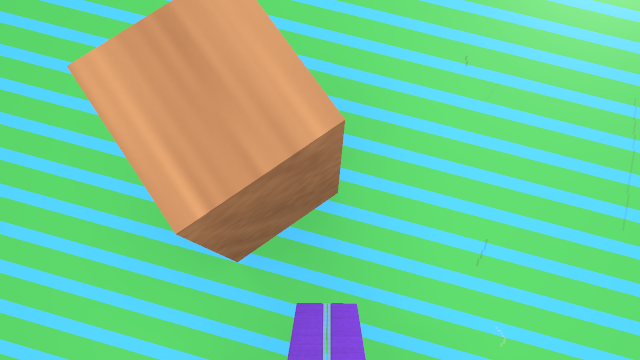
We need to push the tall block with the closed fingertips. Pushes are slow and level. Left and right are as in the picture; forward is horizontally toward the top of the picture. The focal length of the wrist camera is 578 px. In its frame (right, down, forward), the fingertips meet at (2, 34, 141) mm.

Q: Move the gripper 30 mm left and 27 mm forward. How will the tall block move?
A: It slides, and turns clockwise by about 35° (seen from above).

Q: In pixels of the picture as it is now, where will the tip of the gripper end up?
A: (207, 211)
